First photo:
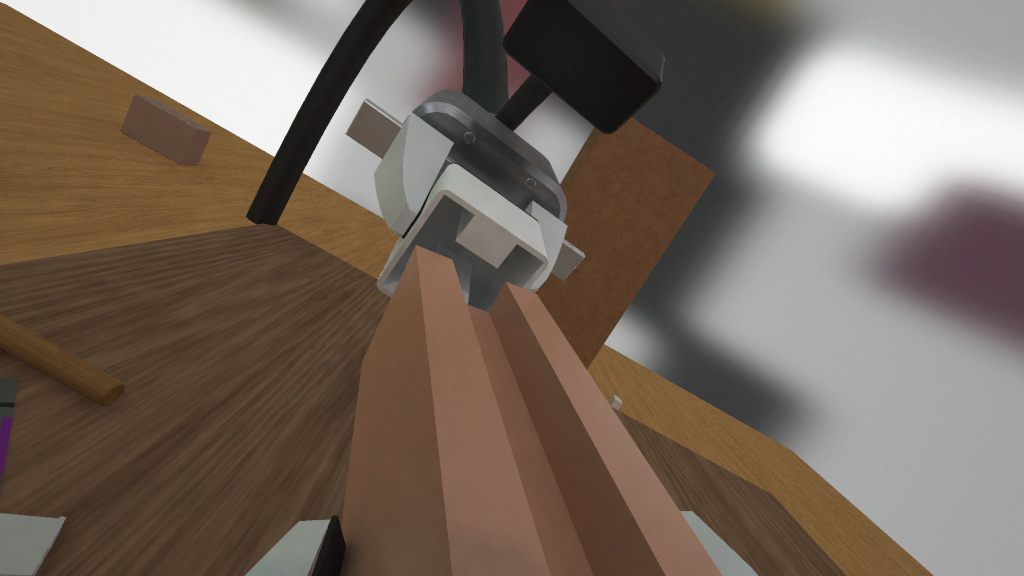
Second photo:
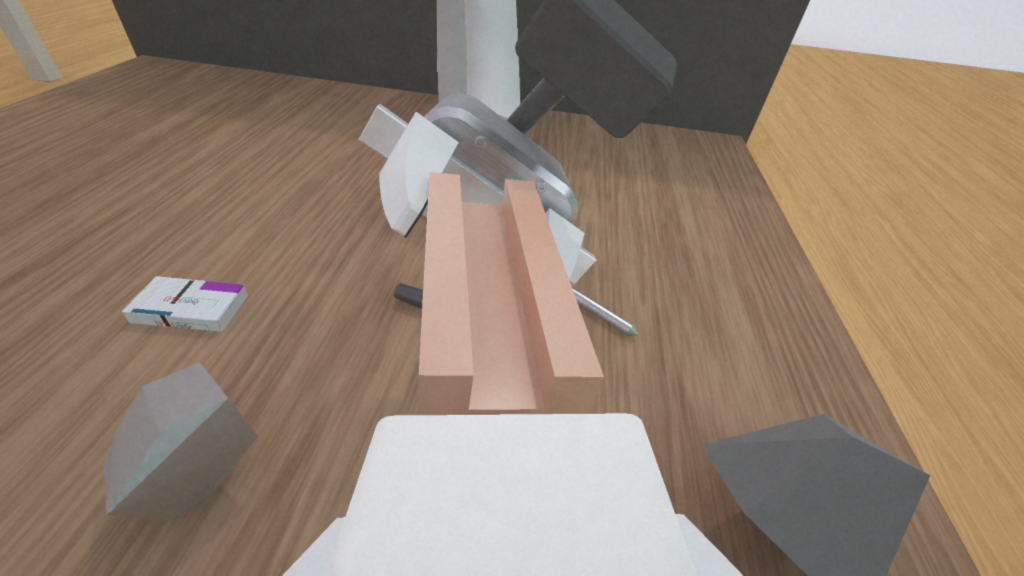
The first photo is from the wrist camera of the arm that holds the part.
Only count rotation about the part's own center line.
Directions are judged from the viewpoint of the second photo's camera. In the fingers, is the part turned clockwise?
No
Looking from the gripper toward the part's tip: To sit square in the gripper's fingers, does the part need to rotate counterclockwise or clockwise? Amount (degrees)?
Counterclockwise, 28 degrees
